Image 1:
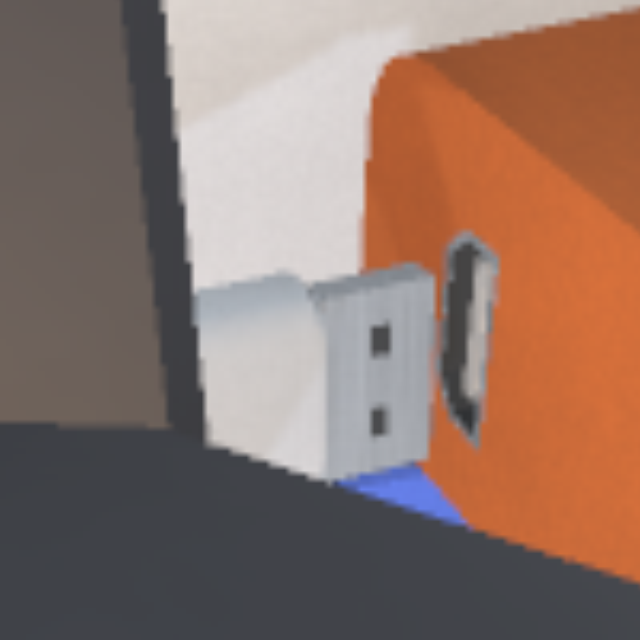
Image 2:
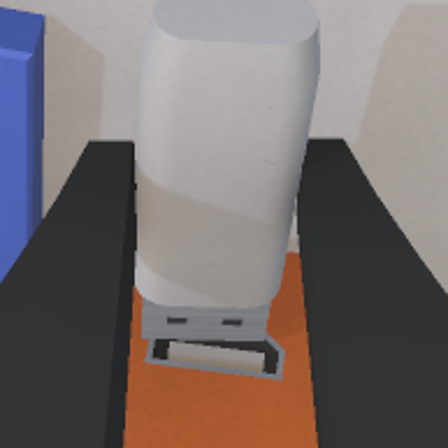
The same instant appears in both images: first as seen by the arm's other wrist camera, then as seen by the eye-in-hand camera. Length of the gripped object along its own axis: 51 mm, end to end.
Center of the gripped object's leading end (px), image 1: (417, 355)
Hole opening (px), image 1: (464, 333)
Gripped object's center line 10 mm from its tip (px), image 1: (289, 384)
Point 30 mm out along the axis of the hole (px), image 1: (56, 434)
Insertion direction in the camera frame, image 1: [0.94, -0.22, 0.26]
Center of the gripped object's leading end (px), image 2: (202, 324)
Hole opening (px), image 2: (216, 348)
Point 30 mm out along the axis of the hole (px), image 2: (225, 186)
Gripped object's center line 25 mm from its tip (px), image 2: (216, 194)
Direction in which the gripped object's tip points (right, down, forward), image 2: [-0.09, 0.57, 0.82]
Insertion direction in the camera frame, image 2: [-0.05, 0.59, 0.80]
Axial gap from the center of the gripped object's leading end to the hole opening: 3 mm
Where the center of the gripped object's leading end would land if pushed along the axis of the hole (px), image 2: (202, 337)
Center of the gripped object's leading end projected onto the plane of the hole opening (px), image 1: (453, 346)

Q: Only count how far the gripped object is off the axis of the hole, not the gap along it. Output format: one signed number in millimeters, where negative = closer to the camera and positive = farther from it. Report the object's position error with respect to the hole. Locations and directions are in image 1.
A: 2

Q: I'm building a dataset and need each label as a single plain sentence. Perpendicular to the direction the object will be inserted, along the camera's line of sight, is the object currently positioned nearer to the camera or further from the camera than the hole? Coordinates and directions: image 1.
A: It is positioned further from the camera.

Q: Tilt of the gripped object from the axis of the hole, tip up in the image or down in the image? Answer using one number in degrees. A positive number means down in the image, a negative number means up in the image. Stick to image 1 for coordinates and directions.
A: 1

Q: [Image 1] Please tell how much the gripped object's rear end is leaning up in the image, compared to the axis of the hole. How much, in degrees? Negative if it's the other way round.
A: 1

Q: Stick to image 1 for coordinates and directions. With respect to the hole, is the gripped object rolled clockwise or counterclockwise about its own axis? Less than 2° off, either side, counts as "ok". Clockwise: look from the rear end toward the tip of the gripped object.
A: Counterclockwise

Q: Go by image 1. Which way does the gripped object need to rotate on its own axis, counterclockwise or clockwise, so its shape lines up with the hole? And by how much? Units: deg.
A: 8° clockwise

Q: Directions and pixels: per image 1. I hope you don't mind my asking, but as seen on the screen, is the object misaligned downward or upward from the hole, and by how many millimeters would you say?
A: Downward, 1 mm

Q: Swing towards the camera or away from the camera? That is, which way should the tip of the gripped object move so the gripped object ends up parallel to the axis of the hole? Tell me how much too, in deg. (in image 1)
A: 2° towards

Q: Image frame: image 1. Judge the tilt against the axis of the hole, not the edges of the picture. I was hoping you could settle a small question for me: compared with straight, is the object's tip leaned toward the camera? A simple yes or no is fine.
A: No
